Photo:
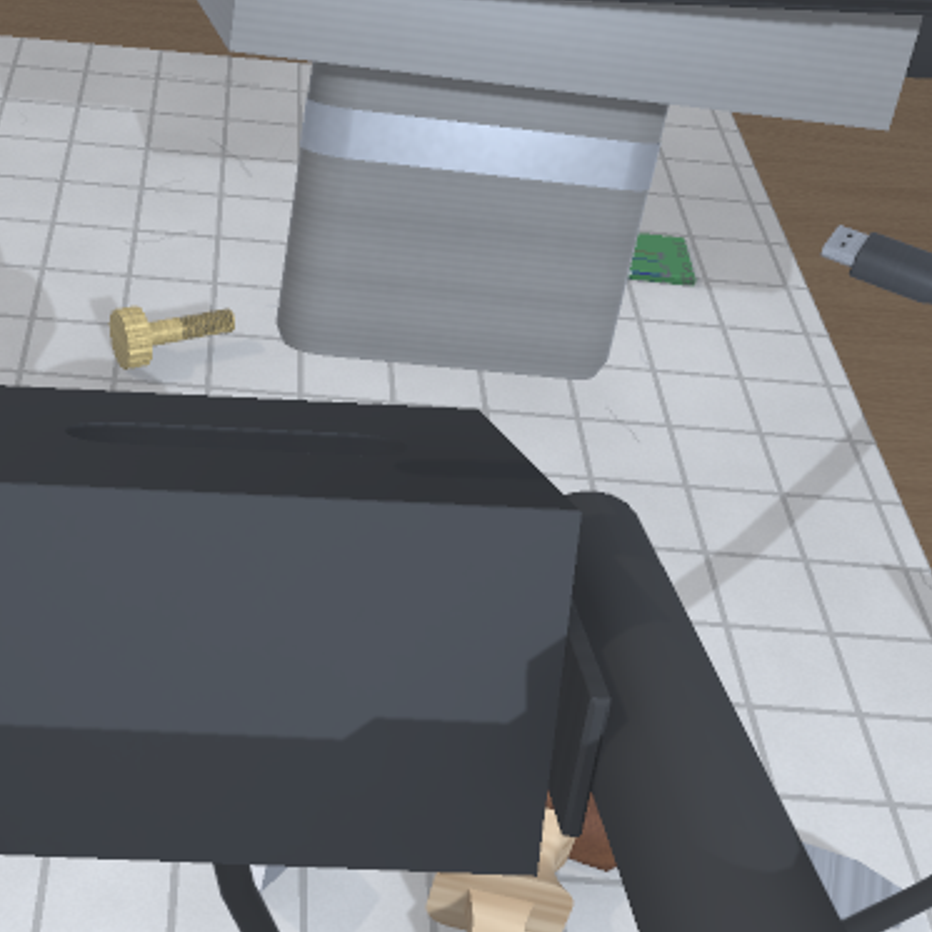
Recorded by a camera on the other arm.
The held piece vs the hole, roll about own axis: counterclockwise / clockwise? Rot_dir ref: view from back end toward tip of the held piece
Counterclockwise
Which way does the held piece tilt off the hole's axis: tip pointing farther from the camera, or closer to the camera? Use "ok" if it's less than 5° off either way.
Farther
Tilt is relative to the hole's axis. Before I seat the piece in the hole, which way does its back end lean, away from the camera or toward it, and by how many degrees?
Toward the camera, by 9 degrees.
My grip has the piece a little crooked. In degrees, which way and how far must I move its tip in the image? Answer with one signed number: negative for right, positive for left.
-5°
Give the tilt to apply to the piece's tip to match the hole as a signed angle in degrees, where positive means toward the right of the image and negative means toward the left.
+5°
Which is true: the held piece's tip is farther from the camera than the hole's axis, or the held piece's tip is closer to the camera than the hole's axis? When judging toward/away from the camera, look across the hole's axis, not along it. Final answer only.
Closer
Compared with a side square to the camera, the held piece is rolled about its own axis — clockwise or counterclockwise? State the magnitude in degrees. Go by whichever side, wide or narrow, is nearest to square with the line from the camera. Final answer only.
15° counterclockwise
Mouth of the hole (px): (237, 438)
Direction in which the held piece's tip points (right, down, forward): [-0.12, 0.90, 0.43]
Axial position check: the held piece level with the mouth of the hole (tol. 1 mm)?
No
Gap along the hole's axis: 10 mm
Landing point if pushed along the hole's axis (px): (429, 473)
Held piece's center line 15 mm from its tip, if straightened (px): (458, 159)
